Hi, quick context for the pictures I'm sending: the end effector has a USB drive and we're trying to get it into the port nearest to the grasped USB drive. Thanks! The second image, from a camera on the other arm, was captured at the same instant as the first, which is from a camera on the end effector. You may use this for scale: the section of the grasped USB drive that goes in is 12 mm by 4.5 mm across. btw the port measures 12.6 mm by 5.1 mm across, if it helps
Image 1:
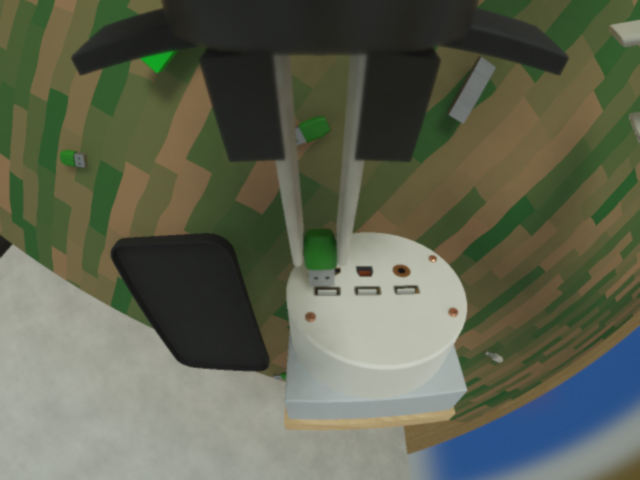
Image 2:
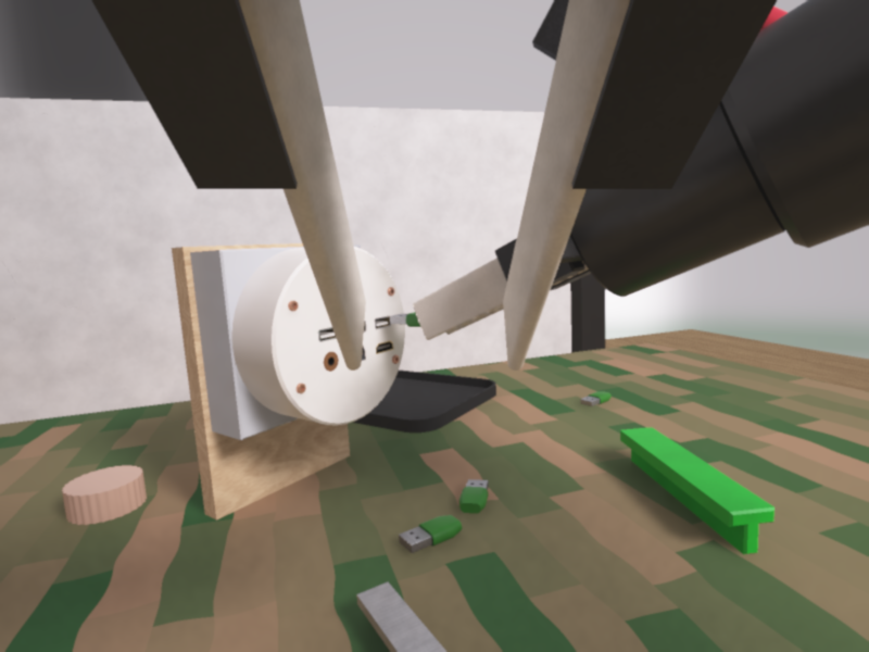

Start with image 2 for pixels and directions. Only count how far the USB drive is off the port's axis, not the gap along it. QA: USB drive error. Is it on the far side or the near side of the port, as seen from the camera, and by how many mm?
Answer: Far side, 2.1 mm
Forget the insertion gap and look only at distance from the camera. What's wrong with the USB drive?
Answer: Too far from the camera.
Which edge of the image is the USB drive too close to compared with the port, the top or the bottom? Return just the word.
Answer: top
